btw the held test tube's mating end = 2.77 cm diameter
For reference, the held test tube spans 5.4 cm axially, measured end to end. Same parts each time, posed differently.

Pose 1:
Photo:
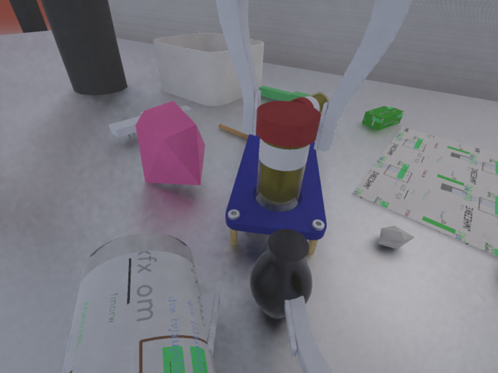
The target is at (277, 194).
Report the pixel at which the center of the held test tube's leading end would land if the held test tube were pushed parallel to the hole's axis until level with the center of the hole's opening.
(277, 194)

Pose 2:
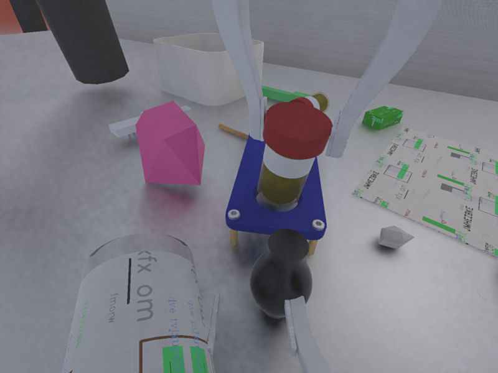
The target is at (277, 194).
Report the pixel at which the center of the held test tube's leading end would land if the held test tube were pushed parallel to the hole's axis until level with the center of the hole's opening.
(277, 194)

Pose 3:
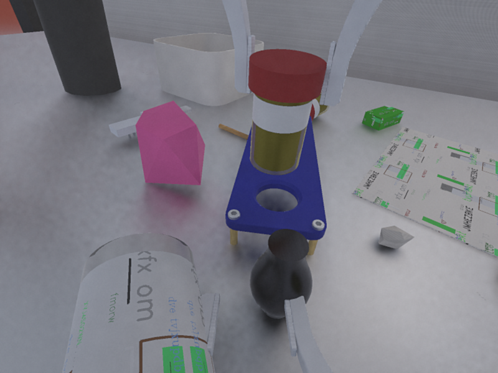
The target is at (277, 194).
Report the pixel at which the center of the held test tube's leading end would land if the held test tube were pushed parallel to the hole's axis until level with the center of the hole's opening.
(269, 198)

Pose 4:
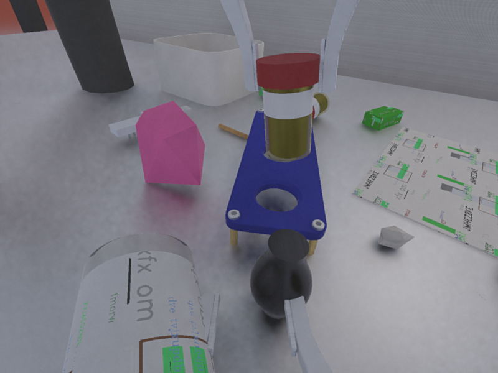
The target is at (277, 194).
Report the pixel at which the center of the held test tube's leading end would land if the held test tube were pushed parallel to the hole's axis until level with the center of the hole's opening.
(283, 182)

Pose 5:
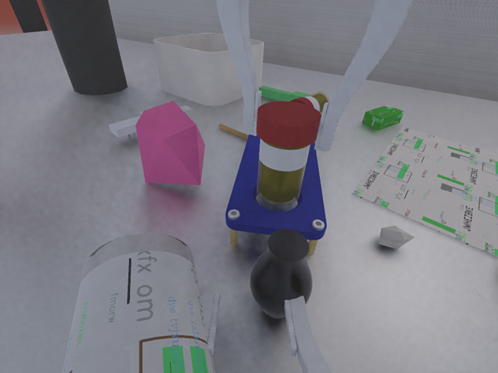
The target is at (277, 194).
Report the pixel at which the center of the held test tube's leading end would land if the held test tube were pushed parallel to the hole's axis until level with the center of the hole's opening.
(277, 194)

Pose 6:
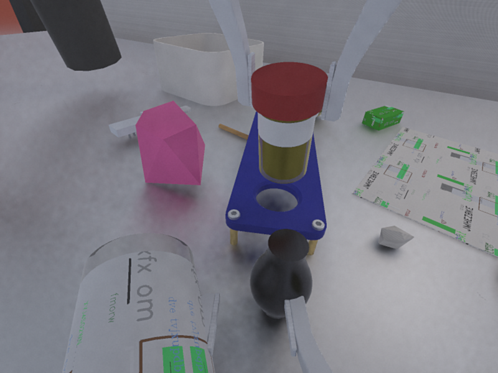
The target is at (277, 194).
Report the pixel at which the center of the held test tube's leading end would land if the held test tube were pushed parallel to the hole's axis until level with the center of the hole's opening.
(278, 197)

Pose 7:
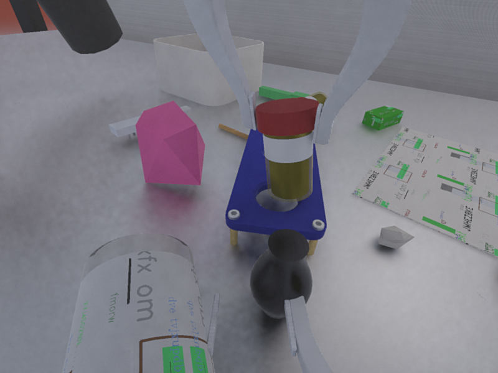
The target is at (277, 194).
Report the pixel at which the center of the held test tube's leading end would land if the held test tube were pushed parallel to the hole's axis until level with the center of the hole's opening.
(288, 197)

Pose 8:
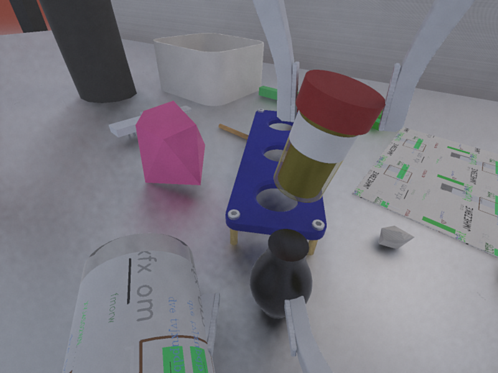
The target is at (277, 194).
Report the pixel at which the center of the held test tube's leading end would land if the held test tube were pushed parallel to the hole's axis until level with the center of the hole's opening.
(291, 216)
